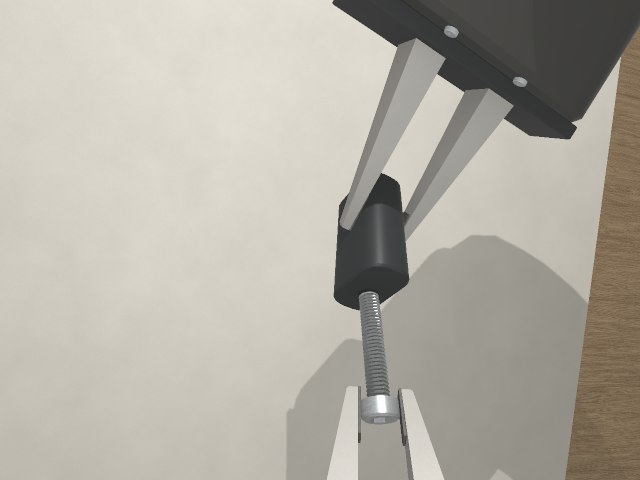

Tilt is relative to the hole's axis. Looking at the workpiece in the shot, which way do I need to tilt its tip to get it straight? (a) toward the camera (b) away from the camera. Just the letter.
b
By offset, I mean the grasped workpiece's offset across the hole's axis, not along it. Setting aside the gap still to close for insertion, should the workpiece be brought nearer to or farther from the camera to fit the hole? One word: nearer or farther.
farther
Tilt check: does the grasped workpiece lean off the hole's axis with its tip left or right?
Left
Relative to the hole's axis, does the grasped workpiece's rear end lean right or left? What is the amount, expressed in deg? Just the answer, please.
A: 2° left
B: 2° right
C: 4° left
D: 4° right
D
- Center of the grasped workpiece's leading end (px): (368, 296)
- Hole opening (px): (368, 295)
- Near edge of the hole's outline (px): (368, 288)
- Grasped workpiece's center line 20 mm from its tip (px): (373, 344)
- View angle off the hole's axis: 57°
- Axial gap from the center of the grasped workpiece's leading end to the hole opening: 1.5 mm
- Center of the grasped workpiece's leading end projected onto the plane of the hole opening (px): (368, 293)
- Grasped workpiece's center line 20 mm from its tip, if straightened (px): (369, 343)
